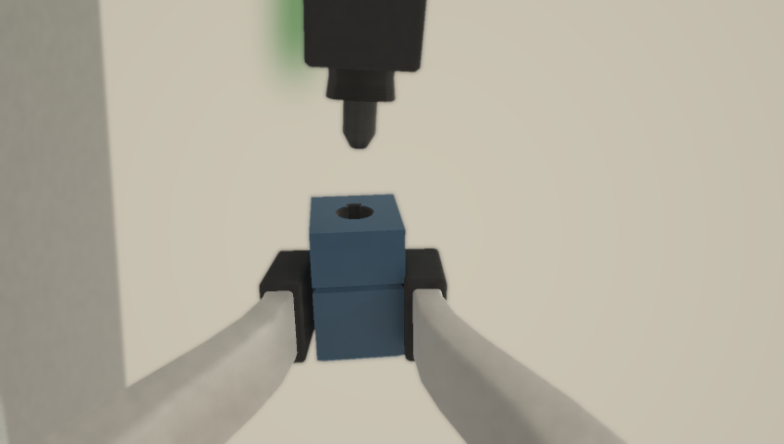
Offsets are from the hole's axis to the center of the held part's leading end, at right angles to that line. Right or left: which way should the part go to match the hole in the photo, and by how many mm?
Left, 0.9 mm

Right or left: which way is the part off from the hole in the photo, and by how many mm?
Right, 0.9 mm

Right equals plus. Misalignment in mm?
0.9 mm

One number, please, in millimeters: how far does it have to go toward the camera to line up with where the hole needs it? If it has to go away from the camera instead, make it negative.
-3.3 mm

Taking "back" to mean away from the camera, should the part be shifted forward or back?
back

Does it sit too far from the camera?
No.

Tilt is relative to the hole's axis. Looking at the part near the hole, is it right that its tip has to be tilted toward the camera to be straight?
Yes

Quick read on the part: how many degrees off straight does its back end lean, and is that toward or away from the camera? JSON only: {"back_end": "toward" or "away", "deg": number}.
{"back_end": "toward", "deg": 9}

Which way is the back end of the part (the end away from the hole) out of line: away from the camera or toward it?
Toward it

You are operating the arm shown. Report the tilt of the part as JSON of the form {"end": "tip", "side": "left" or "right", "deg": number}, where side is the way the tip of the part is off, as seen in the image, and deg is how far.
{"end": "tip", "side": "left", "deg": 3}

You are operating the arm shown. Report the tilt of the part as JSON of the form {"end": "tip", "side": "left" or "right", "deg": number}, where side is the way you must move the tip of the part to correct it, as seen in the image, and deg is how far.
{"end": "tip", "side": "right", "deg": 3}

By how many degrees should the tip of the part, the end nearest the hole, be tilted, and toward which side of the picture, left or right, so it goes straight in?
3° to the right
